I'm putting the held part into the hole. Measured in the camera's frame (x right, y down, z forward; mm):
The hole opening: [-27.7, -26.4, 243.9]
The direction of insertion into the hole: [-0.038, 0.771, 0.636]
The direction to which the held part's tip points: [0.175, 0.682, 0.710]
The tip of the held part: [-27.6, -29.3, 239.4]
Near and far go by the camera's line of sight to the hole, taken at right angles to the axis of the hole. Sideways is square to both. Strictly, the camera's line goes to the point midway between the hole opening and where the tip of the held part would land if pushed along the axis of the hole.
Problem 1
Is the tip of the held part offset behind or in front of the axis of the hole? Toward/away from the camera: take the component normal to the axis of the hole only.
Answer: in front
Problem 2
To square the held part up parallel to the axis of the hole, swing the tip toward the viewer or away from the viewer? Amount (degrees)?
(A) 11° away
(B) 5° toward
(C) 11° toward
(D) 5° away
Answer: B
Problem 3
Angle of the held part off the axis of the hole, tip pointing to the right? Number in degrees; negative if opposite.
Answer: 13
